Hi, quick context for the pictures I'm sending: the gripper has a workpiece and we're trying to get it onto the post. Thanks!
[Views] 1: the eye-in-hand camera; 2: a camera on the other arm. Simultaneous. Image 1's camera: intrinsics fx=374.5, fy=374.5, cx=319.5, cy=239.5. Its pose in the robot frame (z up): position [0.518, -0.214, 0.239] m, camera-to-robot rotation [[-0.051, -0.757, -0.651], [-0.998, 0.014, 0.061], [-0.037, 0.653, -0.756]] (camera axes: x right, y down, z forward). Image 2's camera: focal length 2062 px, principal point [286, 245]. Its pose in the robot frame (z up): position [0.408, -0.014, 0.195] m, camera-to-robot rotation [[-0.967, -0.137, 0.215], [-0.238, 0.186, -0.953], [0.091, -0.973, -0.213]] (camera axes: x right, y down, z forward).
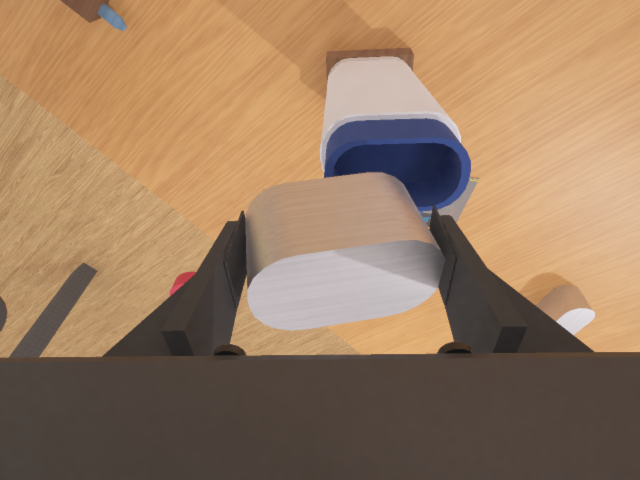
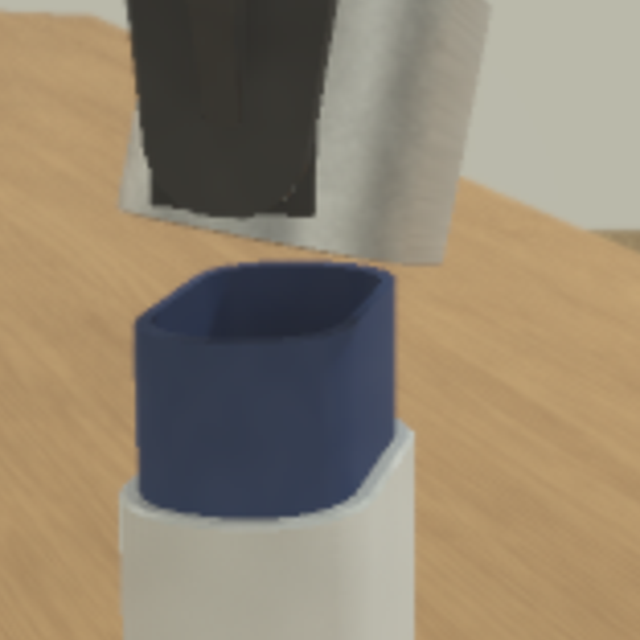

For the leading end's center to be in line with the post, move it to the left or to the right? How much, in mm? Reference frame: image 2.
left, 2 mm
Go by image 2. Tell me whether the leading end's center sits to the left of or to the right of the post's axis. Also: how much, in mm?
right, 2 mm
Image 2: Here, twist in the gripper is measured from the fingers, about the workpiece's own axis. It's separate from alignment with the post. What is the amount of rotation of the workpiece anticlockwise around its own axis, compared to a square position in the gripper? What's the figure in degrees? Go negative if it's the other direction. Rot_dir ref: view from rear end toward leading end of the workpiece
-1
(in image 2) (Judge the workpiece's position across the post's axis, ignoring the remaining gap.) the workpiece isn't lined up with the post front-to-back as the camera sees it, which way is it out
forward, toward the camera
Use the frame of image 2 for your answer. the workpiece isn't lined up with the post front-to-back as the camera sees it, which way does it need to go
back, away from the camera
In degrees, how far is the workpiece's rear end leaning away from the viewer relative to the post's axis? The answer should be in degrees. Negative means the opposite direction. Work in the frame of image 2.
9
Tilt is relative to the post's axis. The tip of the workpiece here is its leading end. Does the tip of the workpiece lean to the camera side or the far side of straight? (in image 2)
It leans to the camera side, by 9°.
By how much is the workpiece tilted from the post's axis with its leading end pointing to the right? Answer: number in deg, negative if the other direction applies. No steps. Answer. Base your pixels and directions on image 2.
-12
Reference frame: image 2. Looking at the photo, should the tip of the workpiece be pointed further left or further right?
It should be pointed further right.
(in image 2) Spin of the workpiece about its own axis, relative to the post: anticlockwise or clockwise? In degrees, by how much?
0°
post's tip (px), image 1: [396, 177]
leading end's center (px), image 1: [328, 217]
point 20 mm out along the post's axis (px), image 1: [405, 210]
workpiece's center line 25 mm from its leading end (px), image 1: [346, 282]
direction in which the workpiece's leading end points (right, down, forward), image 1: [-0.16, -0.68, 0.72]
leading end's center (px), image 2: [288, 239]
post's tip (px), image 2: [270, 298]
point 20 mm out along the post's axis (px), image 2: [267, 119]
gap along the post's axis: 11 mm
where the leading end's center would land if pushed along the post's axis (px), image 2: [289, 344]
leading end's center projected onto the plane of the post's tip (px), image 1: [329, 199]
